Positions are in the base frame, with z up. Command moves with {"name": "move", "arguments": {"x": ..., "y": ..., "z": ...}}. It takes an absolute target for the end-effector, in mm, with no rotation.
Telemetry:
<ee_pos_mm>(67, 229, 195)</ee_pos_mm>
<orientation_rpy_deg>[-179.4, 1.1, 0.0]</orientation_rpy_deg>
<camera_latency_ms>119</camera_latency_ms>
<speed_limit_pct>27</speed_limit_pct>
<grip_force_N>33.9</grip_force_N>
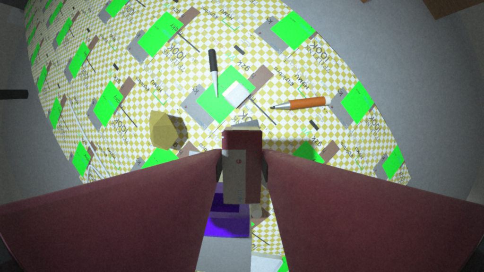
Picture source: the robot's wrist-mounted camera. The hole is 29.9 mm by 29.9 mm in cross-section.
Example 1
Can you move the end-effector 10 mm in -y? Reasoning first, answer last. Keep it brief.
Now at (67, 229, 195)
Move by (0, -10, 0)
x: 67 + 0 = 67
y: 229 - 10 = 219
z: 195 + 0 = 195
Answer: {"name": "move", "arguments": {"x": 67, "y": 219, "z": 195}}
